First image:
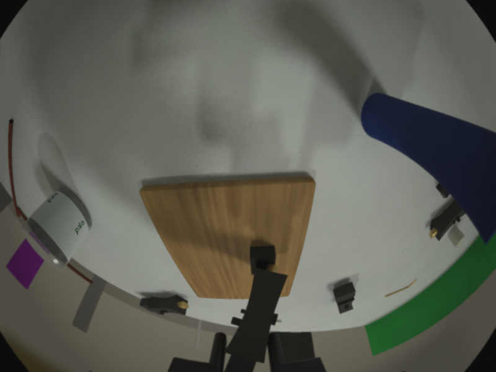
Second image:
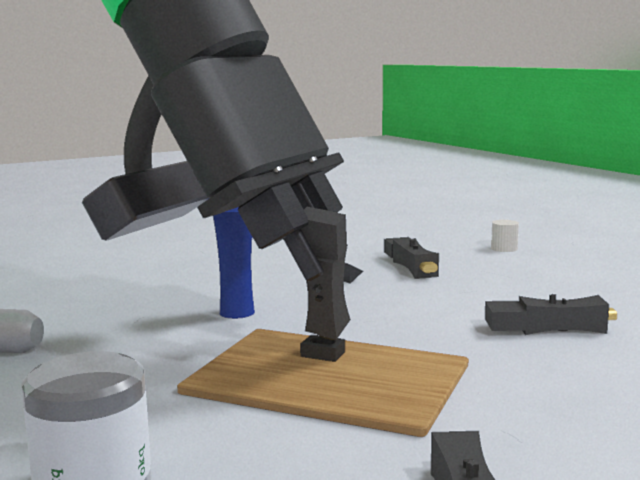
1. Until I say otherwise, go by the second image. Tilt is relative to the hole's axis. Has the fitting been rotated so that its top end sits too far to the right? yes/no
no
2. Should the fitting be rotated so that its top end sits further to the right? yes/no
yes
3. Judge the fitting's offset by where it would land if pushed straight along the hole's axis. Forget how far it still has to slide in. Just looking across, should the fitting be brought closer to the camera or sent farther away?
closer
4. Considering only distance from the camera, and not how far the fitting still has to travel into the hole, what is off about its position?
It is too far from the camera
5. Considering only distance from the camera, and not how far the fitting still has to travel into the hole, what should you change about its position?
Move it closer to the camera
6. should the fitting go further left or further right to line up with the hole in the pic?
further left
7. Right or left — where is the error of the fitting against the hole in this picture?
Right
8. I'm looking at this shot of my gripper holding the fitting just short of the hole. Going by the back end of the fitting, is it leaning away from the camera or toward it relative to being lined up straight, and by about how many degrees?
Toward the camera, 18°
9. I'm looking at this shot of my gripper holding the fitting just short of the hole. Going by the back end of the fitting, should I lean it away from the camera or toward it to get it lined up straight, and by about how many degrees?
Away from the camera, 18°
